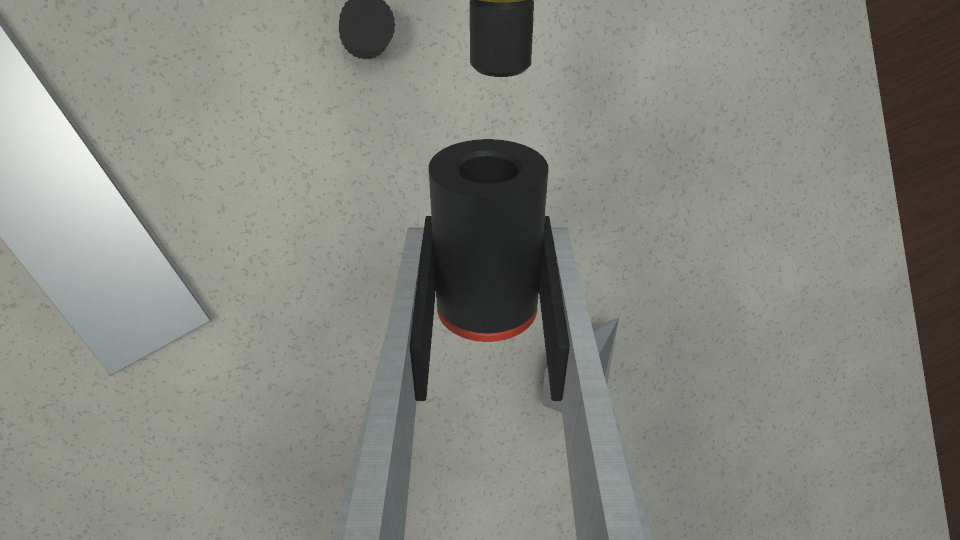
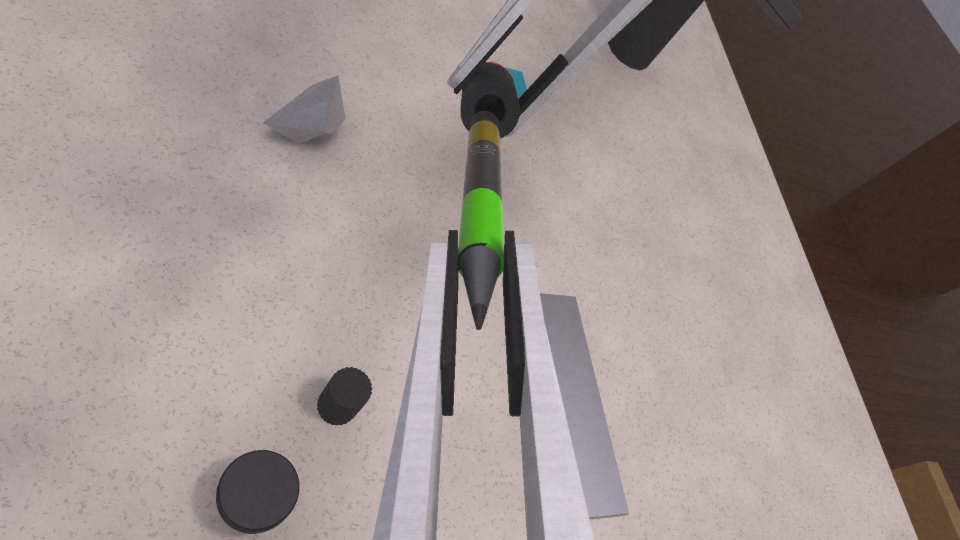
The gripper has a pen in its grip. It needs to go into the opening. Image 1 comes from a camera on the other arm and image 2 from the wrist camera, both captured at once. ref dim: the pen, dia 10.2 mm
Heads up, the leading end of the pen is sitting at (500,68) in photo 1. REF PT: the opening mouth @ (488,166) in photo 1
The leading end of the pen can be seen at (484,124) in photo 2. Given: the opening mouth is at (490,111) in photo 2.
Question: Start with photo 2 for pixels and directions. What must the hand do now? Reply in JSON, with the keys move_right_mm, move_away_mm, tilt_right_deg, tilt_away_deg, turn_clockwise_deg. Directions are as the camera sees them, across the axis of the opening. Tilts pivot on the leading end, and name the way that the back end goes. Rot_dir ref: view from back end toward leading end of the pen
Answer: {"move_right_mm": 2.3, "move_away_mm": 0.5, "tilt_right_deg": 1, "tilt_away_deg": -2, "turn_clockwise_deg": 0}
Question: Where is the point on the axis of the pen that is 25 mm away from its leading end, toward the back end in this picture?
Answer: (483,150)
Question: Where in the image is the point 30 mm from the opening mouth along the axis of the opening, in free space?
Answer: (491,136)
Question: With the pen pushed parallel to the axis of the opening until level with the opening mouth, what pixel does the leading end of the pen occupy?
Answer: (484,110)
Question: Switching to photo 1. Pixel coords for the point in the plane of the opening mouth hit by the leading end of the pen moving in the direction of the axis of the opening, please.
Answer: (498,162)
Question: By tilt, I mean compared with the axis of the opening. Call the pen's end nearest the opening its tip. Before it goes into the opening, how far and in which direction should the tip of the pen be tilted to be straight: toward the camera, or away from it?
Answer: 2° away from the camera
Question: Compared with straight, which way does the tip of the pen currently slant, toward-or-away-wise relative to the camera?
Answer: Toward the camera
